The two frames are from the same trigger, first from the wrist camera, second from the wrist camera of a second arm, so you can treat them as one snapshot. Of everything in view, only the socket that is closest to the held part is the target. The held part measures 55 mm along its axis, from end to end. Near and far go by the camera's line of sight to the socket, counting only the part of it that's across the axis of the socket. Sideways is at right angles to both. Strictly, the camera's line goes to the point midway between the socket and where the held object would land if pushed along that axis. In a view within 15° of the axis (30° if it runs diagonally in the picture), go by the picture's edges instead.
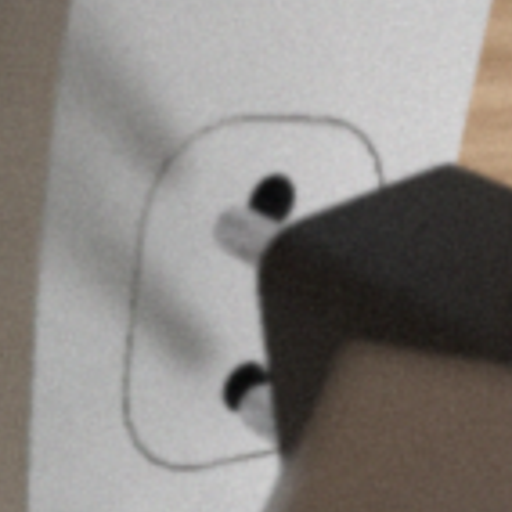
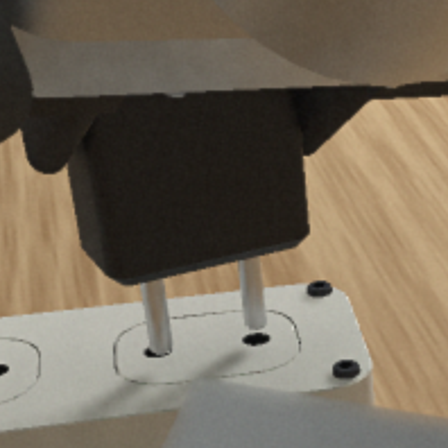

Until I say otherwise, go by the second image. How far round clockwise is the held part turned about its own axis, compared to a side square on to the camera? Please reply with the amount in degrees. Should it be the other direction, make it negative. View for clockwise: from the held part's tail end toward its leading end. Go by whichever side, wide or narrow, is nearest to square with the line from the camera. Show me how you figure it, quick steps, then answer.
Across its leading end, its midline runs from [151, 352] to [266, 323]
Square to the camera, that would run from [148, 344] to [270, 330]
So it's rolled about 18° counterclockwise
Final answer: -18

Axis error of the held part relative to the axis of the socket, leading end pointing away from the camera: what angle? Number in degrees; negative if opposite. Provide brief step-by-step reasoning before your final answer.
If it were straight, the held part would be seen about 64° from end-on
It's seen about 64° from end-on
Its tail end leans 64 - 64 = 0°
Final answer: 0

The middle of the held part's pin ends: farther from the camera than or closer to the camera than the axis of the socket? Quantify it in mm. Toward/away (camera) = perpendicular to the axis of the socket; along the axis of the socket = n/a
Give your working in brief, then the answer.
The second image: leading end at [209, 337], socket at [207, 345]
The first image: leading end at [242, 319], socket at [257, 296]
Let g be the gap along the axis, d the offset away from the second image's camera, and s the offset to the right in the second image
s ≈ 0.6 mm
In the second image it looks 1.3 mm out along the axis: 0.89 g + 0.45 d = 1.3
In the first image it looks 2.5 mm across the axis (down is positive): -0.48 d + 0.88 s = 2.5
Solving: g = 3.5 mm, d = -4.1 mm
Final answer: Closer, 4.1 mm

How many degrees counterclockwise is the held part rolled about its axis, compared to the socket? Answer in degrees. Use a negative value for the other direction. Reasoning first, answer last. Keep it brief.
Across its leading end, its midline runs from [151, 352] to [266, 323]
Matched to the socket, that would run from [148, 345] to [270, 330]
So it's rolled about 17° counterclockwise
Final answer: +17
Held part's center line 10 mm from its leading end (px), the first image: [305, 360]
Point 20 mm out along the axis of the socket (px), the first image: [389, 376]
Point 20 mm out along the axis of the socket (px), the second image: [194, 251]
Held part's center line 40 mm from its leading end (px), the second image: [183, 138]
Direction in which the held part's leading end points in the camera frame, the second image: [0.00, 0.86, 0.51]
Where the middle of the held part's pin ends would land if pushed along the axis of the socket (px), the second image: [212, 354]
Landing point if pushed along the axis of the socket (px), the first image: [221, 306]

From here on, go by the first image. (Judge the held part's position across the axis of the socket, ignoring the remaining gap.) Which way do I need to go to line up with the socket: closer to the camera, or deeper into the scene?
Deeper into the scene.

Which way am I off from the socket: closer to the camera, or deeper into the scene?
Closer to the camera.
